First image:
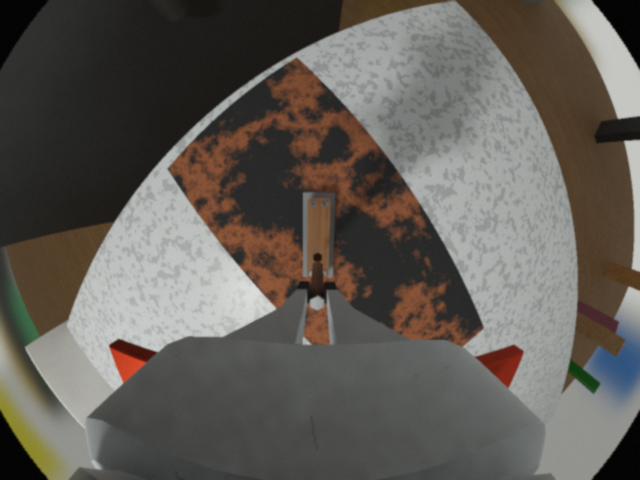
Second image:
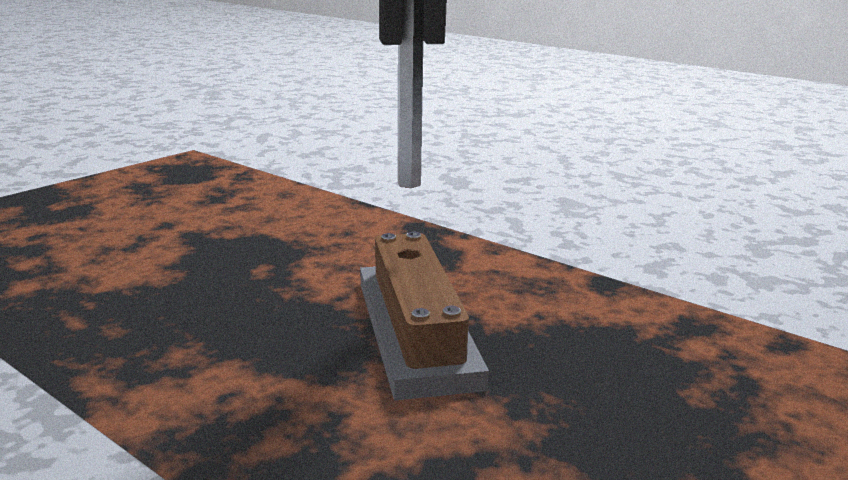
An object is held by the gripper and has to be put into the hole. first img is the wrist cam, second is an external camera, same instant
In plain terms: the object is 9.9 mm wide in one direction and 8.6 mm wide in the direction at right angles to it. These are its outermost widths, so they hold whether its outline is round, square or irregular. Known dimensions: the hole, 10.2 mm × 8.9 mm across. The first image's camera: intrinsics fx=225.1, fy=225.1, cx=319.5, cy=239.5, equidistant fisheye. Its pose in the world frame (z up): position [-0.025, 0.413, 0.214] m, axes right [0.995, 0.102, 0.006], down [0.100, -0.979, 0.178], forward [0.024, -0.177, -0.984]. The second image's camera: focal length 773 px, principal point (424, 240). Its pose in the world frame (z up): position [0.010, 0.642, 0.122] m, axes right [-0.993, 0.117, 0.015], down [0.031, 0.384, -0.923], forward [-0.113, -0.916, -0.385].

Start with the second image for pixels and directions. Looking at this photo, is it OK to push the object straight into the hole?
Yes. It's lined up and straight, so slide it straight in.
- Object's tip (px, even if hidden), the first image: (317, 266)
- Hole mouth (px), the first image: (317, 257)
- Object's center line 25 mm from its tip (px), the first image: (317, 275)
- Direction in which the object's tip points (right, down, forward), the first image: [0.00, -0.18, 0.98]
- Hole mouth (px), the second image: (408, 253)
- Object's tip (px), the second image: (409, 185)
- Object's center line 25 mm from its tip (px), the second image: (409, 122)
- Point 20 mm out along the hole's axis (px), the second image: (409, 207)
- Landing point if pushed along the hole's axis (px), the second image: (408, 253)
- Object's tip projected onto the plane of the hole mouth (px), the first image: (317, 257)

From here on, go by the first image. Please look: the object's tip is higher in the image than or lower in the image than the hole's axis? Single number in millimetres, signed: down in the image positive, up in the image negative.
0.0
